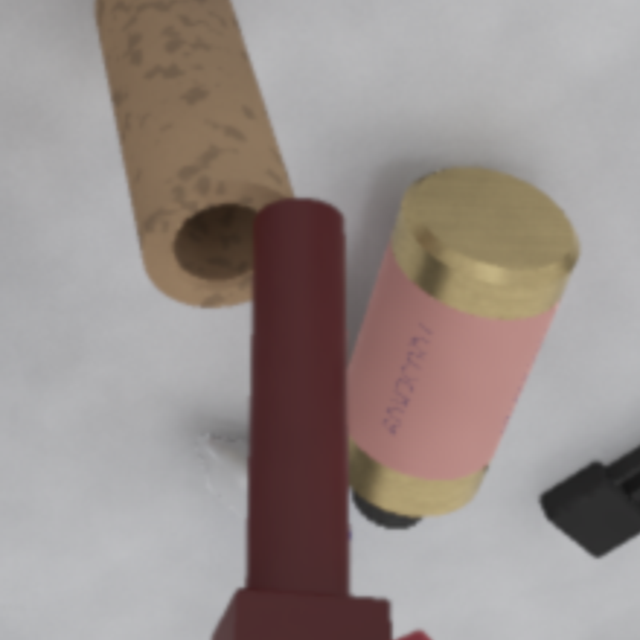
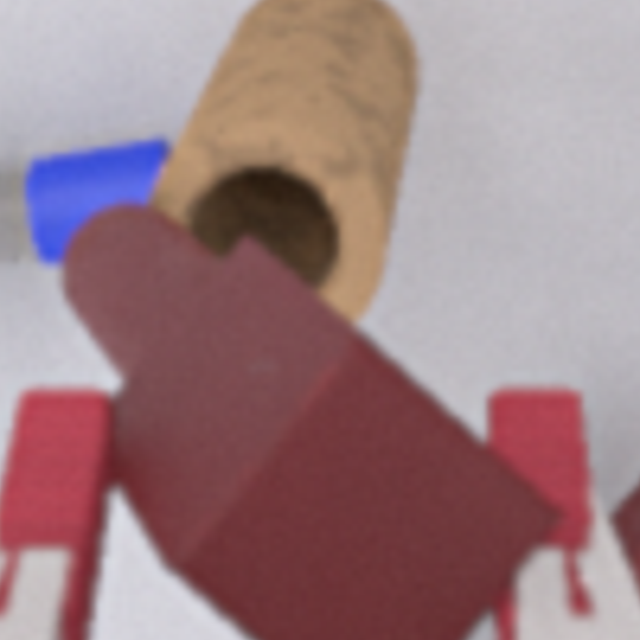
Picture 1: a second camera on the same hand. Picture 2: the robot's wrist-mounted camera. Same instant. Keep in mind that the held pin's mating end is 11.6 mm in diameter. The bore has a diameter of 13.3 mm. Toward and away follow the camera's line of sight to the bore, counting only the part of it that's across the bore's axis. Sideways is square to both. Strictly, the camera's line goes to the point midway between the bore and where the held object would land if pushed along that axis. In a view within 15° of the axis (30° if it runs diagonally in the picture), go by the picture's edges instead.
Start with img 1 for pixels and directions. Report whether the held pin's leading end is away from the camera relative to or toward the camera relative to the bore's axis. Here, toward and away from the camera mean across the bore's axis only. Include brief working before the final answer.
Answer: Img 1: tip at (299, 223), bore at (224, 247)
Img 2: tip at (127, 269), bore at (263, 242)
Let g be the gap along the axis, d the offset away from img 1's camera, and s the offset to the right in img 1
s ≈ 10.1 mm
In img 1 it looks -0.5 mm out along the axis: 0.67 g + 0.74 d - 0.03 s = -0.5
In img 2 it looks 5.9 mm out along the axis: 0.32 g - 0.95 d - 0.04 s = 5.9
Solving: g = 5.1 mm, d = -4.9 mm
So: Toward
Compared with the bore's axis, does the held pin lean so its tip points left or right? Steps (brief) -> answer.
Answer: Tip at (299, 223)
50 mm back along its center line: (297, 610)
If it were straight, that would be at (401, 537)
The difference has a component of 120.2 px left
At about 9.56 px/mm, that's 120.2 / 9.56 = 12.6 mm
Its tail end leans asin(12.6 / 50) = 15° that way, so its tip points right
So: Right
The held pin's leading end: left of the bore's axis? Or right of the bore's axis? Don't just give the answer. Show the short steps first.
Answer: Tip at (299, 223), bore at (224, 247)
Gap along the axis ≈ 5.1 mm
Pushed straight in, it lands at (291, 197)
Its miss has a component of 77.9 px right
Scale that way ≈ 7.71 px/mm
Offset = 77.9 / 7.71 = 10.1 mm
So: Right
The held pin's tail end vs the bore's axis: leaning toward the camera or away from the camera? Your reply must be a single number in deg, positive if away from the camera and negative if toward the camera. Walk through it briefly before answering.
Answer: If it were straight, the held pin would be seen about 42° from end-on
It's seen about 57° from end-on
Its tail end leans 57 - 42 = 15° away from the camera, so its tip points toward the camera
So: +15
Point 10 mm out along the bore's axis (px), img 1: (237, 298)
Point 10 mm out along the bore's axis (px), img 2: (250, 280)
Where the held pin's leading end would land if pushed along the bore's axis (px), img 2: (136, 250)
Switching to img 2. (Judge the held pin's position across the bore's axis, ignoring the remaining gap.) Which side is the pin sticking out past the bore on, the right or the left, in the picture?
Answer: left
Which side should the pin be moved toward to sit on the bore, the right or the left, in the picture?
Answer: right
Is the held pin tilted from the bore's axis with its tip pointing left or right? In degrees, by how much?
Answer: Left, 14°
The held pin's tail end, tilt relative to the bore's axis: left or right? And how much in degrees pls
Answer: Right, 14°
